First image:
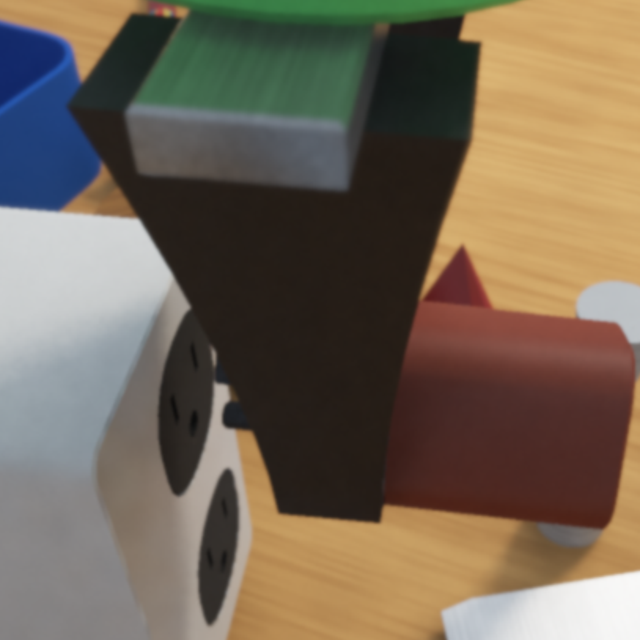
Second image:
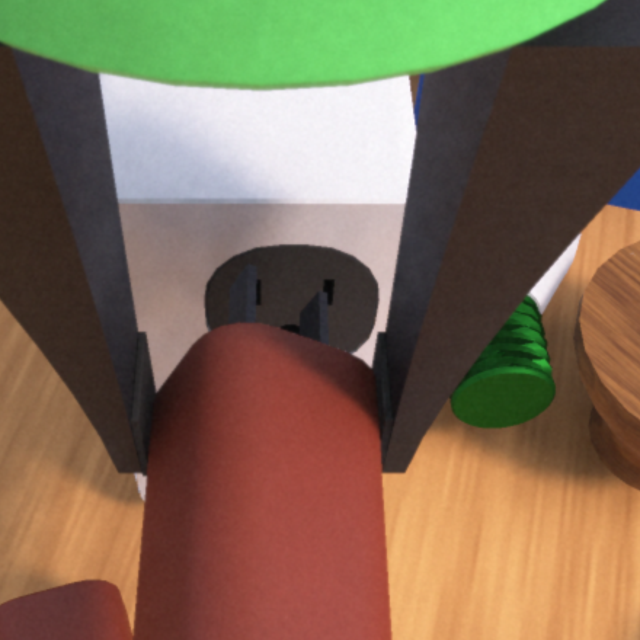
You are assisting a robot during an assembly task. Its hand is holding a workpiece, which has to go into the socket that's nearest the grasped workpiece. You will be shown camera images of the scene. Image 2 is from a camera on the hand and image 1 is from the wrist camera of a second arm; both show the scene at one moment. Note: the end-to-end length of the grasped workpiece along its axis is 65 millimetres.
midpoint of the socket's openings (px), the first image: (189,402)
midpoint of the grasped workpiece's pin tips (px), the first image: (225,381)
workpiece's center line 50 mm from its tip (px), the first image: (524,414)
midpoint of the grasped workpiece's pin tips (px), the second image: (263,307)
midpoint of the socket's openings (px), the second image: (291,312)
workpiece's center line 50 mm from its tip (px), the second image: (259,593)
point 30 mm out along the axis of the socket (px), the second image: (294,453)
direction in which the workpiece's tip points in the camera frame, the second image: [0.01, -0.87, 0.49]
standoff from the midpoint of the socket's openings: 9.2 mm
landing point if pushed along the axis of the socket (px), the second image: (263,265)
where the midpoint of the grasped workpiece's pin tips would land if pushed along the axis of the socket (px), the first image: (170,376)
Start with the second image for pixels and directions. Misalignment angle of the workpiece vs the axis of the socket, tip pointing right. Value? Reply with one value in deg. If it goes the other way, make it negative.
1
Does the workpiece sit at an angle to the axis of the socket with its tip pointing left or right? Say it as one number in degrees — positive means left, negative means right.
-1
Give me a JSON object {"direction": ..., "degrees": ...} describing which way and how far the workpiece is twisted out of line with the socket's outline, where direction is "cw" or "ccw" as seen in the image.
{"direction": "cw", "degrees": 28}
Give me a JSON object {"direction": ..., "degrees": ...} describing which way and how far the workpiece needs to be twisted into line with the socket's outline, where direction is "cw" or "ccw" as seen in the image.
{"direction": "ccw", "degrees": 28}
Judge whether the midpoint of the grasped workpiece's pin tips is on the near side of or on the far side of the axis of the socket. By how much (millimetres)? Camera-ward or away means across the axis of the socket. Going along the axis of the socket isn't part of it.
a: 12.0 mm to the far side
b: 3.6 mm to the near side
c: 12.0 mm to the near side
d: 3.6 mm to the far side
c
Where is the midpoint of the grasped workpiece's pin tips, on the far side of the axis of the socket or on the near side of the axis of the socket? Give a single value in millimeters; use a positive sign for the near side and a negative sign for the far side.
12.0
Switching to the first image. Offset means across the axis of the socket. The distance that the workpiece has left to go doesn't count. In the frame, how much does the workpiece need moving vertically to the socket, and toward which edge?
4.1 mm, toward the bottom edge
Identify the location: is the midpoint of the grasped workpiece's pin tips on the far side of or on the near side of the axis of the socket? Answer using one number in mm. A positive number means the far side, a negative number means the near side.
-12.2
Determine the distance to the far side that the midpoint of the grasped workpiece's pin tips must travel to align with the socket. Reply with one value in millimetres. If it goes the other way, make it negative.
12.2
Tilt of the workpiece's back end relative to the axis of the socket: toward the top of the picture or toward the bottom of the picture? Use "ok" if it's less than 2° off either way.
ok
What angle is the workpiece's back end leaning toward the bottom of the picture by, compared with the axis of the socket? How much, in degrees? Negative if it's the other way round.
1
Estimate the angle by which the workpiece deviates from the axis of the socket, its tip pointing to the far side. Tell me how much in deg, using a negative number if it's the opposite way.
0
